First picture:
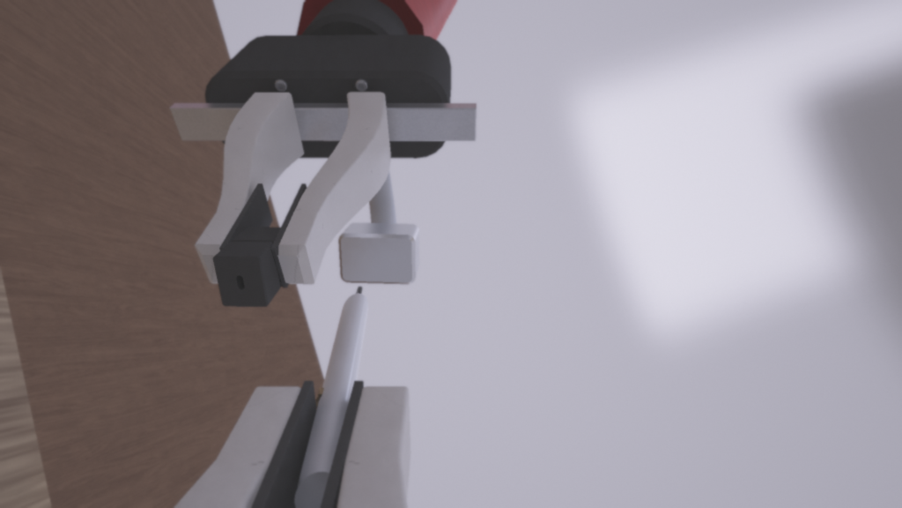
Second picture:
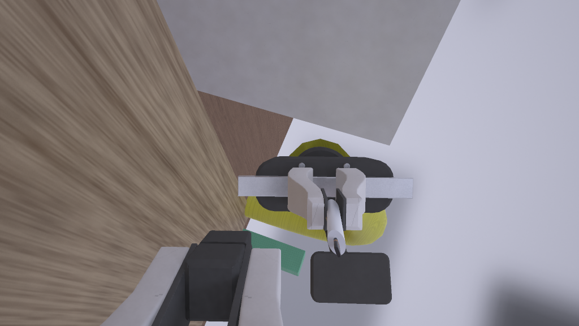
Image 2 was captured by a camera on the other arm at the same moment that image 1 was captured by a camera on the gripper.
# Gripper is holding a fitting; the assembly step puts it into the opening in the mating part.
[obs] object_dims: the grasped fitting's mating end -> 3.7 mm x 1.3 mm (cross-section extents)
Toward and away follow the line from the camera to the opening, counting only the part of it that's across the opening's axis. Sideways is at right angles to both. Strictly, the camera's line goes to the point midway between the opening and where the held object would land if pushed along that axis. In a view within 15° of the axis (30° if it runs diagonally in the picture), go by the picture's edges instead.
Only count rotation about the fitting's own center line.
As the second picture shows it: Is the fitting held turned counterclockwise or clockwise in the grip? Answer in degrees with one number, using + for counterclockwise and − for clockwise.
21
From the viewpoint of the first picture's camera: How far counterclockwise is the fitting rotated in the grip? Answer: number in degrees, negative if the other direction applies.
-21
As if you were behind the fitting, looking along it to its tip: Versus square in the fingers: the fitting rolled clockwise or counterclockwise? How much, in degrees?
Clockwise, 21°
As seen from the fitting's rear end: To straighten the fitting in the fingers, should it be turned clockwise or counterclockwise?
Counterclockwise
